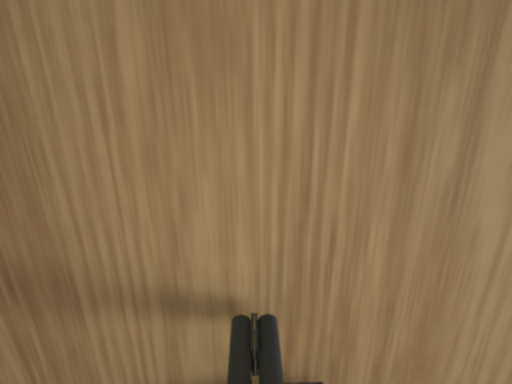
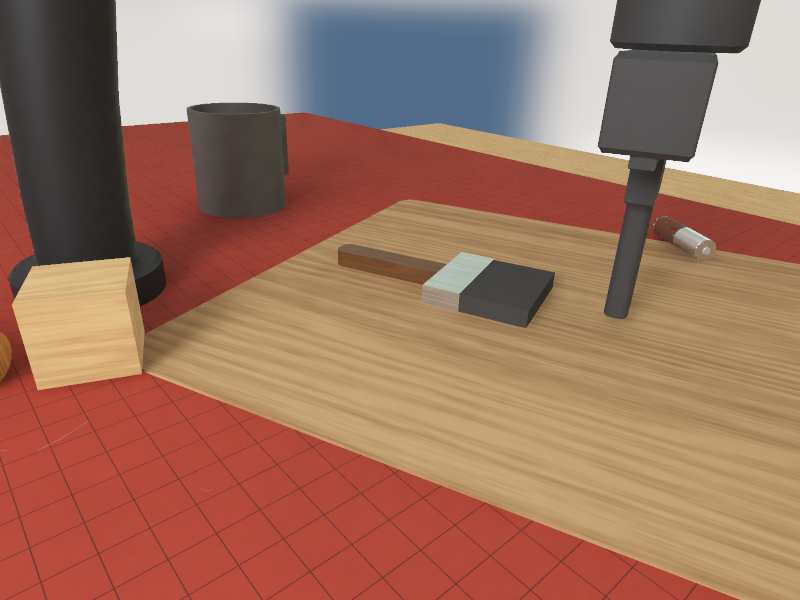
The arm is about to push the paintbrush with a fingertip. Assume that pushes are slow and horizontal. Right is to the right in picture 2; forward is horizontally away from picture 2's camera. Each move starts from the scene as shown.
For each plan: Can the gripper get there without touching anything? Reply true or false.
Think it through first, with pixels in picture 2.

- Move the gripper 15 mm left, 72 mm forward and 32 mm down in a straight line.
Path of the gripper's tip: [616, 311] to [556, 305]
Height above the table: 8 mm to -24 mm
After 21 mm, a finger hits the table at [608, 312].
Answer: false

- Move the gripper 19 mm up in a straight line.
Path of the gripper's tip: [616, 311] to [622, 284]
Height above the table: 8 mm to 27 mm
Nothing is in the way.
Answer: true

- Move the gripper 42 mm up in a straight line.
Path of the gripper's tip: [616, 311] to [630, 248]
Height above the table: 8 mm to 50 mm
Nothing is in the way.
Answer: true
